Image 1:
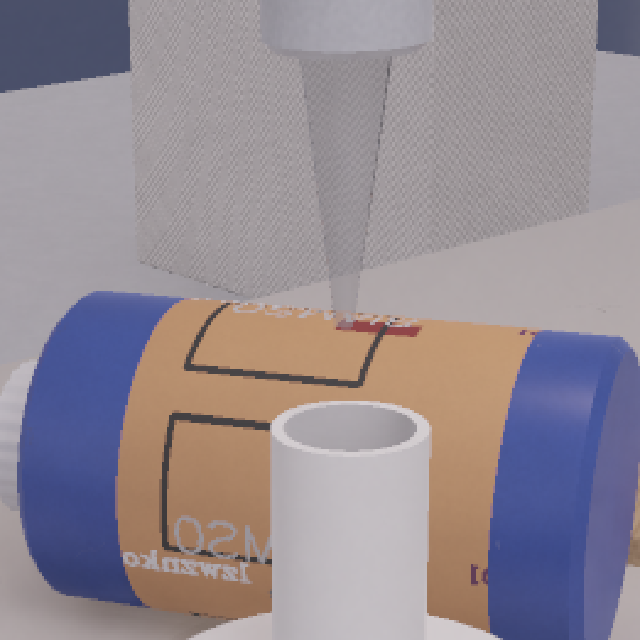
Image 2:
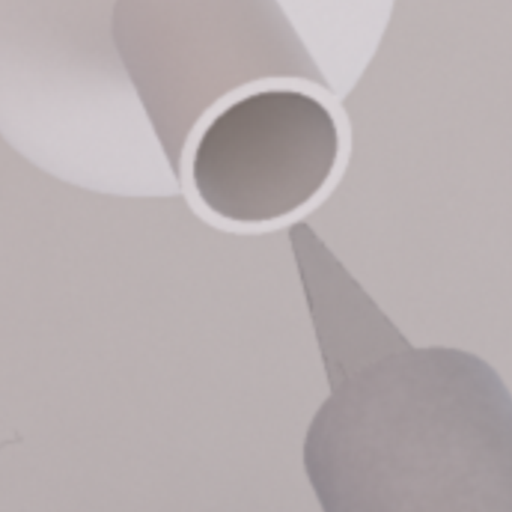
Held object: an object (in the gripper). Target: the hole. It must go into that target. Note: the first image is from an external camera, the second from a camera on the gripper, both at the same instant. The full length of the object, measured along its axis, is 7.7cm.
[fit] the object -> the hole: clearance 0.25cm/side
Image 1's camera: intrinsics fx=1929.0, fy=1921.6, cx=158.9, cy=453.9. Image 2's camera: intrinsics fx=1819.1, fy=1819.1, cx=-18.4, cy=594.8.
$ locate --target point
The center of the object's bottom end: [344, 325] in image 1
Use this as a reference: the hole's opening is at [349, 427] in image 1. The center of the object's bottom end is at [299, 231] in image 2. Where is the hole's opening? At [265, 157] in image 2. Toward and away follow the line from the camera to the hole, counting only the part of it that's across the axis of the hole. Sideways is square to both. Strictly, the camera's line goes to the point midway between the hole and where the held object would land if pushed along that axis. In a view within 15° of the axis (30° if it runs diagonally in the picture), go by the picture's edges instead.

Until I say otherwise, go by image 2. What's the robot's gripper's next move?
It's lined up and straight, so slide it straight in.
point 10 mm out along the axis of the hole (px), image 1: [350, 343]
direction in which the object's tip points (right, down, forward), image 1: [0.03, 0.93, 0.36]
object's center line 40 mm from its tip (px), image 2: [440, 498]
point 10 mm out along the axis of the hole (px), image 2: [293, 211]
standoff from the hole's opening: 12.2 mm
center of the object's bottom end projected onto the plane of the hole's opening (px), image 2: [264, 165]
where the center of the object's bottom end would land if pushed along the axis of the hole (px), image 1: [343, 428]
